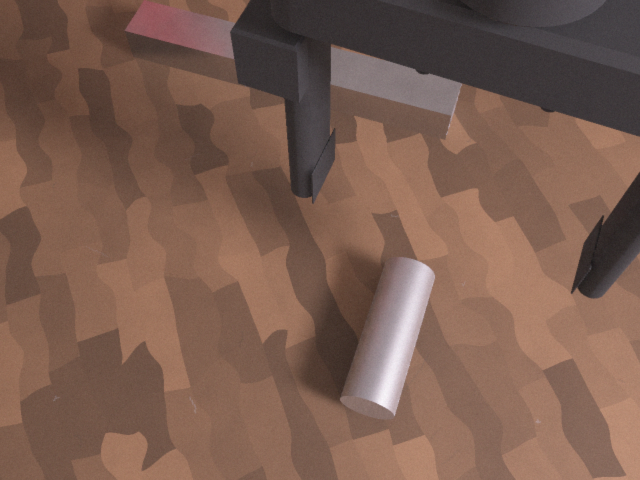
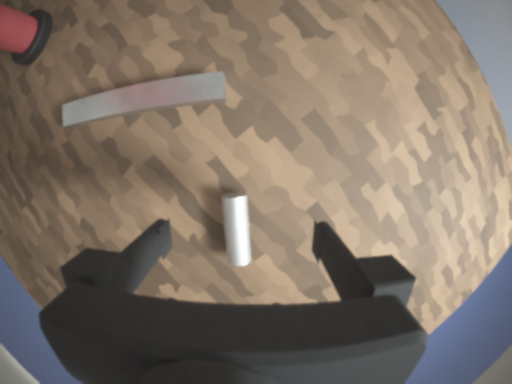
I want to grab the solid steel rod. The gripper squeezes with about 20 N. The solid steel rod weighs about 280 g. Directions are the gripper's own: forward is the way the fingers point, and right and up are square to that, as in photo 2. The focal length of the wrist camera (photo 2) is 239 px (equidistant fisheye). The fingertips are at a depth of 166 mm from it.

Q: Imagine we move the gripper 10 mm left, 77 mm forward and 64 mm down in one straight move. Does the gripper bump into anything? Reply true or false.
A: false
